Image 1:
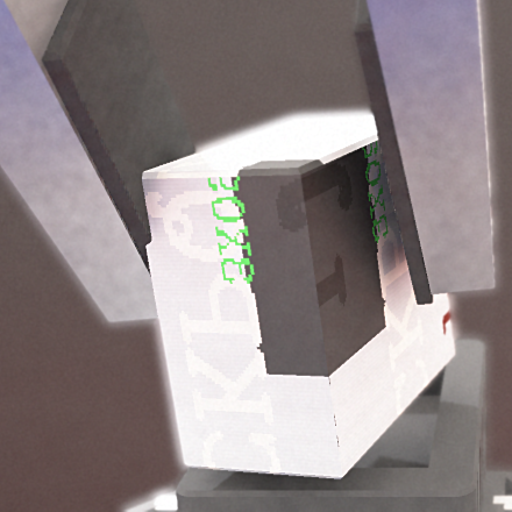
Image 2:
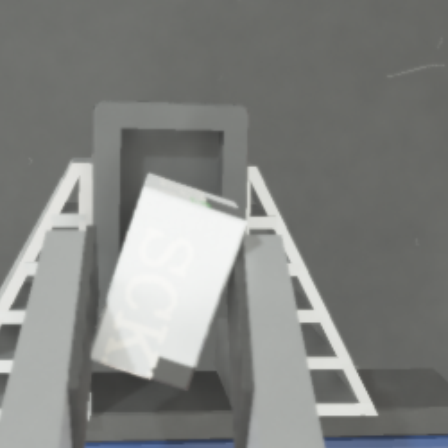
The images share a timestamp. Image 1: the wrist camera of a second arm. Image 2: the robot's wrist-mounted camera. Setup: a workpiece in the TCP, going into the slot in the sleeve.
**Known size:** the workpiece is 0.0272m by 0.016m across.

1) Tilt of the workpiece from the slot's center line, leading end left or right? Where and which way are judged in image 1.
right
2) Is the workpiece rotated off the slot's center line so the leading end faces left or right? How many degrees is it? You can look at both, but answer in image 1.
right, 5 degrees
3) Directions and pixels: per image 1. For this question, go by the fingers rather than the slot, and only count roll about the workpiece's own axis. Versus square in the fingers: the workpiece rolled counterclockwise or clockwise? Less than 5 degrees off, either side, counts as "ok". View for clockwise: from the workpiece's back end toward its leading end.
clockwise
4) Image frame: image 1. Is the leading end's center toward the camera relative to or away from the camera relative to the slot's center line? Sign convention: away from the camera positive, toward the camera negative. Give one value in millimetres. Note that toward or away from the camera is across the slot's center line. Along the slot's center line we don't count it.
-7.9
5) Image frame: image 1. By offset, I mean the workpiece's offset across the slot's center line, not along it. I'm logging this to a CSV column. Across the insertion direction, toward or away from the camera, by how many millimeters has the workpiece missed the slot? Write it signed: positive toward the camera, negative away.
7.9
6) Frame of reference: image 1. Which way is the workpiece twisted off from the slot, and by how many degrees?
Clockwise, 18°
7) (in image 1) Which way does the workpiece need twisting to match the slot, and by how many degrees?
Counterclockwise, 18°
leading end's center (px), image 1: (333, 408)
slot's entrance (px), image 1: (355, 401)
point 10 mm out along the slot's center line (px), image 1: (352, 314)
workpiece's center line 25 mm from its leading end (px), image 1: (299, 164)
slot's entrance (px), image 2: (170, 212)
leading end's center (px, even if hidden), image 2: (166, 260)
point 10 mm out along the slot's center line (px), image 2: (176, 219)
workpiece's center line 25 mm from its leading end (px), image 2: (166, 288)
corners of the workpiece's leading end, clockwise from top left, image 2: (150, 176), (231, 203), (182, 341), (102, 315)
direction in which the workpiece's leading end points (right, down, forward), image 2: [-0.04, -0.13, 0.99]
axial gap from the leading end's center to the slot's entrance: 2.9 mm
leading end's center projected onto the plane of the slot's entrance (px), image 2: (165, 257)
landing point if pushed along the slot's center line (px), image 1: (334, 435)
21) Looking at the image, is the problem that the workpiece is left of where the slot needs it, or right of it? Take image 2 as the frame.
It's left of it.
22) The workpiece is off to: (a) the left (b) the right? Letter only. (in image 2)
a
